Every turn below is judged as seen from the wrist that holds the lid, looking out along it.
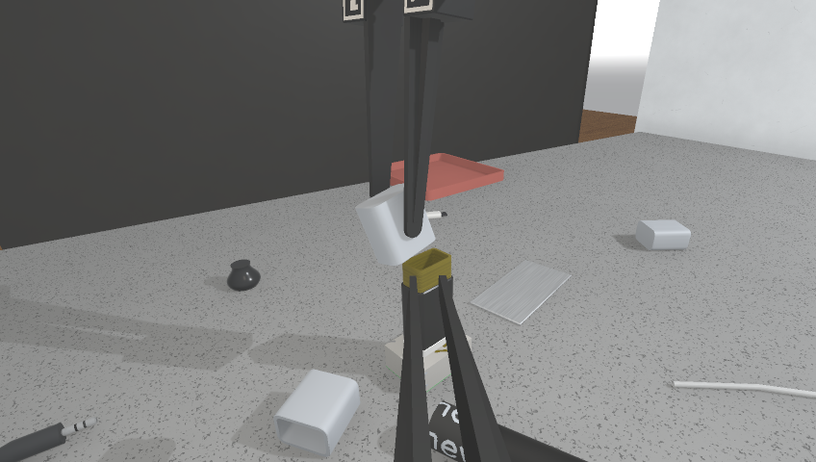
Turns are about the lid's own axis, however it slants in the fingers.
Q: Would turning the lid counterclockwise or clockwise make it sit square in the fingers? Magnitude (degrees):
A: 1 deg clockwise
